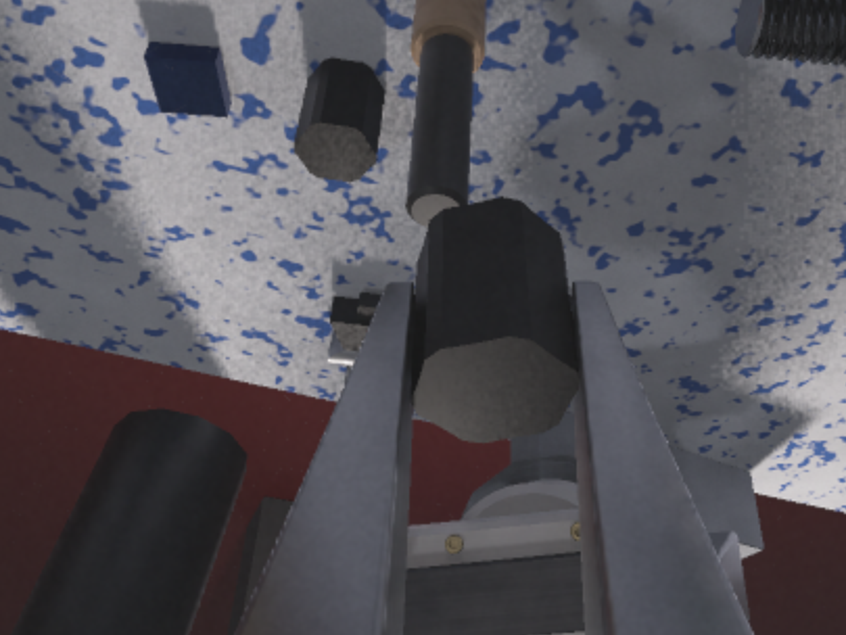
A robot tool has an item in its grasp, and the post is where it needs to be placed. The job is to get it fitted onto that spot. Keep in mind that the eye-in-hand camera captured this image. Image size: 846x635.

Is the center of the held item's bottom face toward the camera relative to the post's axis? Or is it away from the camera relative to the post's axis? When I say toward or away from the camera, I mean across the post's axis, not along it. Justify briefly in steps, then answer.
Leading end at (490, 252), post at (436, 212)
Gap along the axis ≈ 7.7 mm
Pushed straight on, it lands at (490, 209)
Its miss has a component of 5.2 px toward the camera
Scale that way ≈ 4.99 px/mm
Offset = 5.2 / 4.99 = 1.0 mm
Answer: Toward
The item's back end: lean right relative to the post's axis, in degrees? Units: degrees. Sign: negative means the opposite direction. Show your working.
Leading end at (490, 252)
20 mm back along its center line: (494, 369)
If it were straight, that would be at (487, 382)
The difference has a component of 5.6 px right
At about 8.52 px/mm, that's 5.6 / 8.52 = 0.7 mm
Its back end leans asin(0.7 / 20) = 2° that way, so its leading end points left
Answer: +2
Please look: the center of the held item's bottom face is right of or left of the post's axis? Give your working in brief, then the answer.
Leading end at (490, 252), post at (436, 212)
Gap along the axis ≈ 7.7 mm
Pushed straight on, it lands at (490, 209)
Its miss has a component of 54.1 px right
Scale that way ≈ 7.29 px/mm
Offset = 54.1 / 7.29 = 7.4 mm
Answer: Right
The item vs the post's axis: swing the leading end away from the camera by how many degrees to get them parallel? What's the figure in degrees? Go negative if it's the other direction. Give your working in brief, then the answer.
If it were straight, the item would be seen about 50° from end-on
It's seen about 42° from end-on
Its back end leans 50 - 42 = 8° toward the camera, so its leading end points away from the camera
Answer: -8
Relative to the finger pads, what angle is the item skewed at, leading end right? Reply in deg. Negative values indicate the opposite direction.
-1
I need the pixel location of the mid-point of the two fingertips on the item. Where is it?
(493, 294)
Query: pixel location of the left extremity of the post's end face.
(411, 210)
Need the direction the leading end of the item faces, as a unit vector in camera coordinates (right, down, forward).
[-0.04, -0.73, 0.68]
